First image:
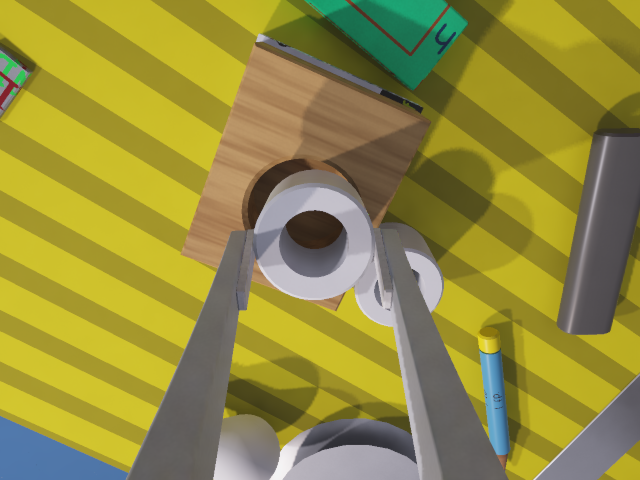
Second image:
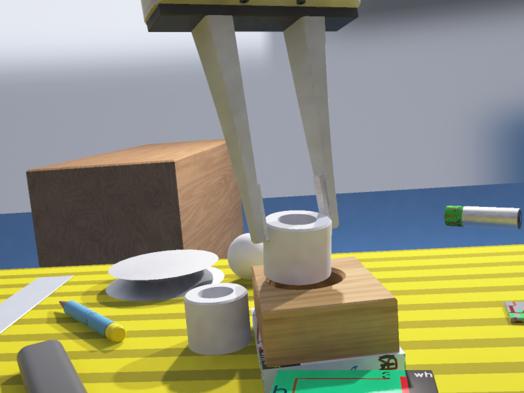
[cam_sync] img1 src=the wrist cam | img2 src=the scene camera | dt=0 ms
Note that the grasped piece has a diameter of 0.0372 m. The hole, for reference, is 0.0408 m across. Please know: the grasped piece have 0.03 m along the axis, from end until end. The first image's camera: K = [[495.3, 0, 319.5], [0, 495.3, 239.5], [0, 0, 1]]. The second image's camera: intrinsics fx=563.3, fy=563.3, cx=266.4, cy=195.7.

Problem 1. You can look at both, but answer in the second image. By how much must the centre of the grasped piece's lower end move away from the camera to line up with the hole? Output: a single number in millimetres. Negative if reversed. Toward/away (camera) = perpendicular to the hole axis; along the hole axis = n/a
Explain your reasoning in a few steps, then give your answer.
The second image: leading end at [297, 271], hole at [305, 277]
The first image: leading end at [314, 221], hole at [302, 214]
Let g be the gap along the axis, d the offset away from the second image's camera, and s the offset to the right in the second image
s ≈ -4.3 mm
In the second image it looks 3.2 mm out along the axis: 0.96 g + 0.29 d = 3.2
In the first image it looks 2.1 mm out along the axis: 0.34 g + 0.84 d - 0.43 s = 2.1
Solving: g = 3.7 mm, d = -1.2 mm
=> 1.2

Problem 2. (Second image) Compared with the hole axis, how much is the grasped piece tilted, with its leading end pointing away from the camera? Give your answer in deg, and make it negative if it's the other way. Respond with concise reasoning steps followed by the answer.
If it were straight, the grasped piece would be seen about 74° from end-on
It's seen about 68° from end-on
Its back end leans 74 - 68 = 6° closer to the camera, so its leading end points farther from the camera
=> 6

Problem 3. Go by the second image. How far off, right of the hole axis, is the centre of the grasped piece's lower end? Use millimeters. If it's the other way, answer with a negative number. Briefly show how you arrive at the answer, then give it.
Leading end at [297, 271], hole at [305, 277]
Gap along the axis ≈ 3.7 mm
Pushed straight in, it lands at [297, 278]
Its miss has a component of 7.8 px left
Scale that way ≈ 1.81 px/mm
Offset = 7.8 / 1.81 = 4.3 mm
=> -4.3

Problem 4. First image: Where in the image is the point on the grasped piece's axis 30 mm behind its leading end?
[314, 244]

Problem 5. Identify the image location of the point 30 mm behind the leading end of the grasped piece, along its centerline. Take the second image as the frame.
[297, 219]

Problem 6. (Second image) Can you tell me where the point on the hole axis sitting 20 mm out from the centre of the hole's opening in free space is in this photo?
[302, 241]

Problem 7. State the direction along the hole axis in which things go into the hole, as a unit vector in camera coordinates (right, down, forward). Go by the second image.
[0.08, 0.99, 0.15]

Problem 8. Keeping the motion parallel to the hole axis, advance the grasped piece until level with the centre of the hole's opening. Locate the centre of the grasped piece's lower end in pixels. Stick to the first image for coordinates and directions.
[314, 217]
